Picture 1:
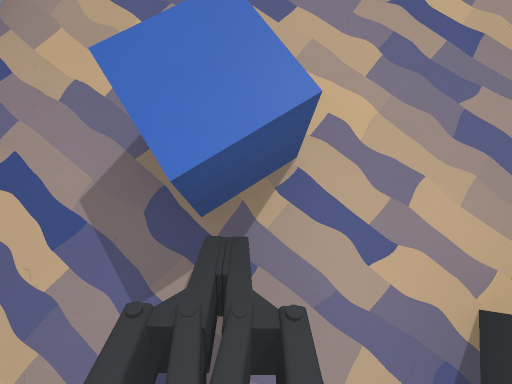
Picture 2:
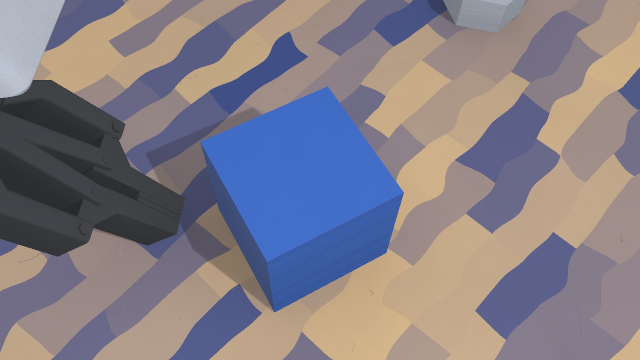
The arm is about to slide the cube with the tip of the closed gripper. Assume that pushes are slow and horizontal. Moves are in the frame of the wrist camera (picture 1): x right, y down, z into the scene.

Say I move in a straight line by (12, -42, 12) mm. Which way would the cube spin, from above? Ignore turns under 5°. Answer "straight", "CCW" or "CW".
CCW
